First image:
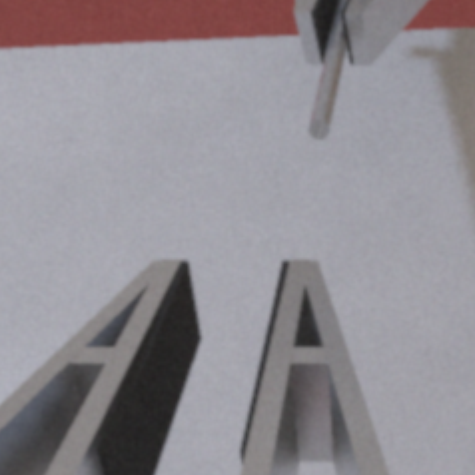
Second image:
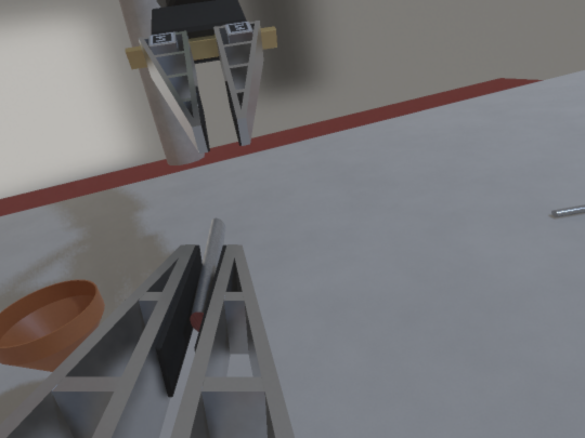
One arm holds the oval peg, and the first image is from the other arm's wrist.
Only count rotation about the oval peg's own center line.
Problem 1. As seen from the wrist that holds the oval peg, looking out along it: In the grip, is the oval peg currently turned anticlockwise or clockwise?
Anticlockwise
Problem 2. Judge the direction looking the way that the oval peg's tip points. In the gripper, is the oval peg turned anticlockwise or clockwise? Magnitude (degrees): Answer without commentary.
22° anticlockwise
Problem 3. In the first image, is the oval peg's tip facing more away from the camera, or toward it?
Toward
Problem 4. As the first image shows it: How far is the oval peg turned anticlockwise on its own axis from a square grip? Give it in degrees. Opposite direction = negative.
-22
